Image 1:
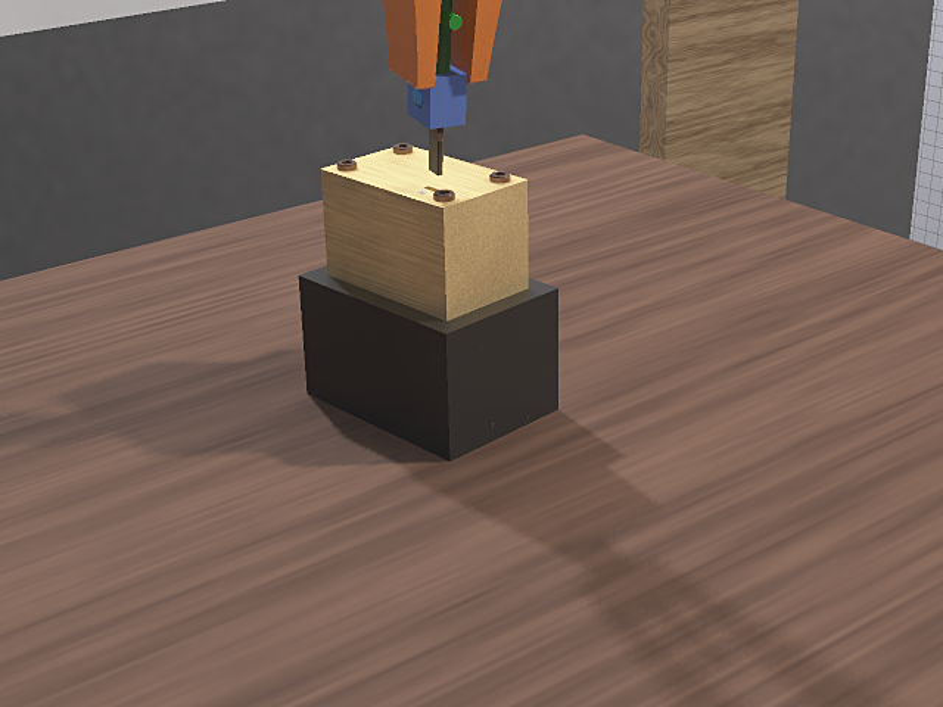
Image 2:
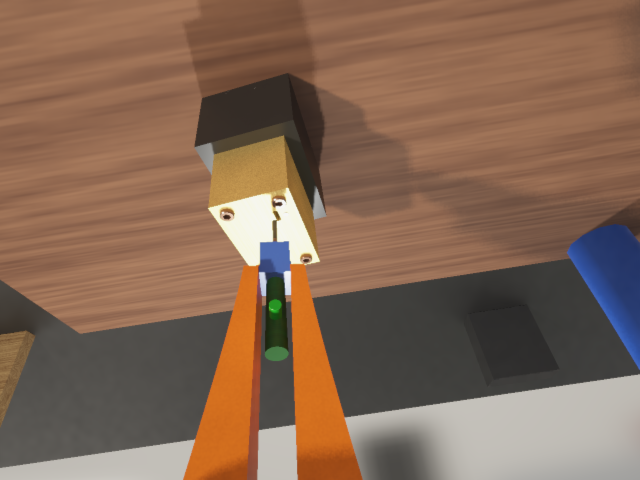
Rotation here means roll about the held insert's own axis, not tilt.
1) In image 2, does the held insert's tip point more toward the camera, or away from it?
away
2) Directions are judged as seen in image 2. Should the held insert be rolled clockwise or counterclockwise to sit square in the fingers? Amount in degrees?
counterclockwise, 1°
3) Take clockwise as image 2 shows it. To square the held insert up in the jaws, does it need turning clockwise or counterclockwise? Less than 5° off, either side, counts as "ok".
ok
